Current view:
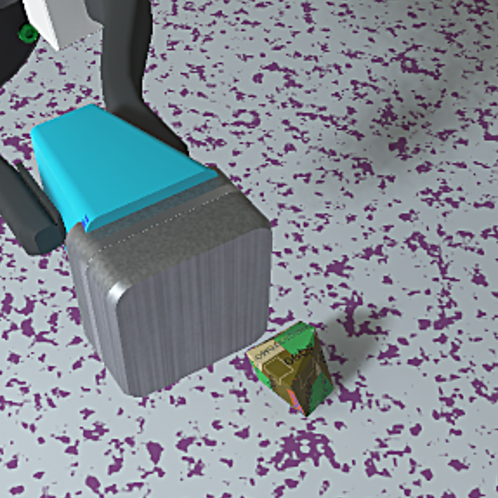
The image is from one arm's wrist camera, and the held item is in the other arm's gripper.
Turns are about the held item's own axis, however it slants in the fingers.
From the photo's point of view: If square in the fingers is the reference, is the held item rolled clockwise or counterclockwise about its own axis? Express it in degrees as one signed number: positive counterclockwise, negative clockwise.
-5.8
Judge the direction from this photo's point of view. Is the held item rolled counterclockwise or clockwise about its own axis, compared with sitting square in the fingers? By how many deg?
Clockwise, 5.8°
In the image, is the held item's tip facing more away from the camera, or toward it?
Toward
